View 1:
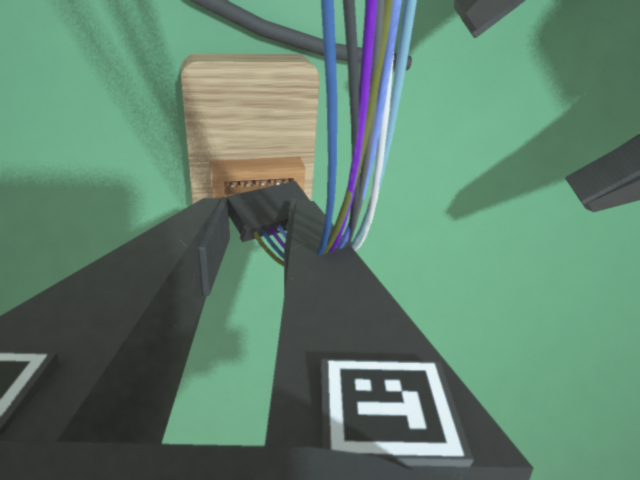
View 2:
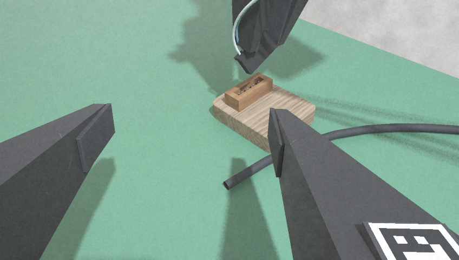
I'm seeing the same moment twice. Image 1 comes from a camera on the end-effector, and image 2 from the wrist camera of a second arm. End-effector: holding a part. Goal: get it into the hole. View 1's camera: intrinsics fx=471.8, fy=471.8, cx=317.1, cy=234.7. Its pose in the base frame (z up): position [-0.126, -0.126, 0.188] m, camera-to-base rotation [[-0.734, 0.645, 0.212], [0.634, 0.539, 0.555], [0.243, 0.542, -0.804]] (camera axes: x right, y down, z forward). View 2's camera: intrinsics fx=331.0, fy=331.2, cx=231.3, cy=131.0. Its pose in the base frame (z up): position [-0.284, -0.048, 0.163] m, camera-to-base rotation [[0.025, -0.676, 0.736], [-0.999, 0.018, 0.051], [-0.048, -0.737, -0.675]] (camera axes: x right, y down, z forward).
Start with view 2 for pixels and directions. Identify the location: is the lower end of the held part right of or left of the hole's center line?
Right
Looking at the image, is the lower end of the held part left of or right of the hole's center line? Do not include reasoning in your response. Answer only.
Right
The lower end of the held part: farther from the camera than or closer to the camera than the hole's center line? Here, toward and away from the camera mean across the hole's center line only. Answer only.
Closer
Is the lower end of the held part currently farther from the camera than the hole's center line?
No
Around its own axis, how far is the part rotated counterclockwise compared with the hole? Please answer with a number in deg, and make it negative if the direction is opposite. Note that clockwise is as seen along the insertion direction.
-7
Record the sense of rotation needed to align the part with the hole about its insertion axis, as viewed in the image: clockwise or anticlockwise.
anticlockwise
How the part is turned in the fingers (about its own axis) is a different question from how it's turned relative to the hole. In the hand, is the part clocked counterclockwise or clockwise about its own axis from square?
Clockwise
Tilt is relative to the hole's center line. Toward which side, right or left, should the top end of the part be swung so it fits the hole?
right
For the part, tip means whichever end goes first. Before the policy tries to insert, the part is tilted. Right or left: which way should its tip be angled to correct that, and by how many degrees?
Left, 31 degrees
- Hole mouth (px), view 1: (259, 186)
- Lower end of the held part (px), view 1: (260, 193)
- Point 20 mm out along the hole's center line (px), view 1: (267, 212)
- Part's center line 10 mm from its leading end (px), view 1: (275, 214)
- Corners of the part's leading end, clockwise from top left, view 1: (226, 195), (295, 180), (290, 190), (223, 207)
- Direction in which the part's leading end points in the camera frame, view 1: [-0.53, -0.74, 0.41]
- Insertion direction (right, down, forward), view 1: [-0.24, -0.54, 0.80]
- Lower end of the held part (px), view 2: (262, 60)
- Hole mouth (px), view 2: (249, 85)
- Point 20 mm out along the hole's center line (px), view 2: (248, 61)
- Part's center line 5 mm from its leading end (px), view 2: (258, 54)
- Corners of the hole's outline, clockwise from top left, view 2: (233, 92), (258, 76), (264, 79), (238, 95)
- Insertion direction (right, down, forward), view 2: [0.05, 0.74, 0.67]
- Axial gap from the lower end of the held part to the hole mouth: 23.5 mm
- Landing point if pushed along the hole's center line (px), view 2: (261, 89)
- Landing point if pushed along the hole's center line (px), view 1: (251, 163)
